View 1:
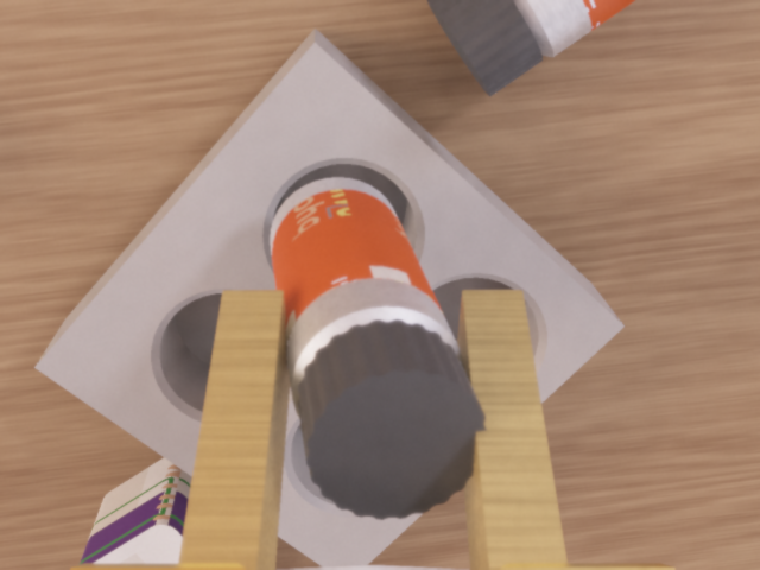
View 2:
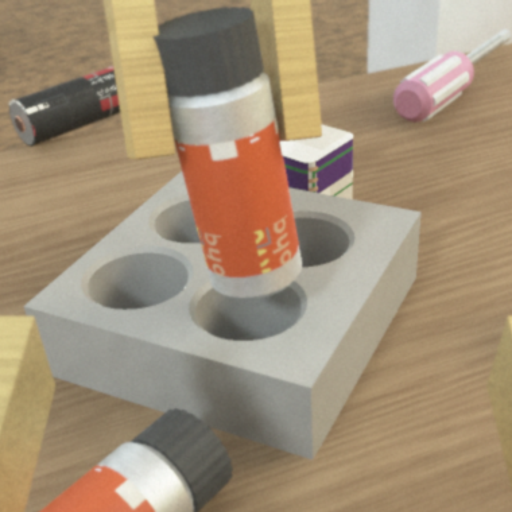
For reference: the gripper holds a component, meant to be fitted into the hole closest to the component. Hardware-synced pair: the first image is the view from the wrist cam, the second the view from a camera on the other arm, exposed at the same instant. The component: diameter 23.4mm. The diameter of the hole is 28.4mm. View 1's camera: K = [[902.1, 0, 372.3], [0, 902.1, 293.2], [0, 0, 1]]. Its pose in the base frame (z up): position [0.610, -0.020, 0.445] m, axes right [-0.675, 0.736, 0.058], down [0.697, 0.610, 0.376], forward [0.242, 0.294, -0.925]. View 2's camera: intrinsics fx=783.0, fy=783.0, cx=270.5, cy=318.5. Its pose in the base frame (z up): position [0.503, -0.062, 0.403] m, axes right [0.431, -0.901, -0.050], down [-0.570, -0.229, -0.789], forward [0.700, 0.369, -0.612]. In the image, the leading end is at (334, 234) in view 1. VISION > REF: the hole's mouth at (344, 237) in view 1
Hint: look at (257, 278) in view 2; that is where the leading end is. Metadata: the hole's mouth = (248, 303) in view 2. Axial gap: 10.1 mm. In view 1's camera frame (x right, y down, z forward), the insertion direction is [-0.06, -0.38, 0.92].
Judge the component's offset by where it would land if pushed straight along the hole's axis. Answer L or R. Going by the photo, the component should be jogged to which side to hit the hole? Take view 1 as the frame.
R
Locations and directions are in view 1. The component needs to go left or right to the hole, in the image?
Right
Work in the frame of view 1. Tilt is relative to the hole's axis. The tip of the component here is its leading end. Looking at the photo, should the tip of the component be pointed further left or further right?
It should be pointed further right.
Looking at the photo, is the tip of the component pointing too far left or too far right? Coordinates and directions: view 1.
It's pointing too far left.
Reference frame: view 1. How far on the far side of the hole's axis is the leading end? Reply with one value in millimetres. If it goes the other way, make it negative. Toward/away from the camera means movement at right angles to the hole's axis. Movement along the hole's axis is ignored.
-4.1
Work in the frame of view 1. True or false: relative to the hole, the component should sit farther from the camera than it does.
True
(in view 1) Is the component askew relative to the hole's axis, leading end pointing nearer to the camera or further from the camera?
Nearer
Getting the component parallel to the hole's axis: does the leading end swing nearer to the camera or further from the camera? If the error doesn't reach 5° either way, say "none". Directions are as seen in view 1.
Further
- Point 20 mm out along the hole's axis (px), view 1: (347, 274)
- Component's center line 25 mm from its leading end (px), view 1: (353, 298)
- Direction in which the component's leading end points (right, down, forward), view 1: [-0.16, -0.46, 0.87]
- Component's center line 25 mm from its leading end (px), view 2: (238, 188)
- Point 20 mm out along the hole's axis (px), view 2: (242, 239)
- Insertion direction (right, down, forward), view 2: [0.05, 0.79, 0.61]
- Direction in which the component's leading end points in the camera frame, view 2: [0.18, 0.82, 0.55]
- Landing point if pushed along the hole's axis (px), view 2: (260, 310)
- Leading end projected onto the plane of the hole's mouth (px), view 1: (333, 217)
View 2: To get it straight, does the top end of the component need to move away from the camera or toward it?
Toward
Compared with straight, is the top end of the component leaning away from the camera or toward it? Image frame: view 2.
Away
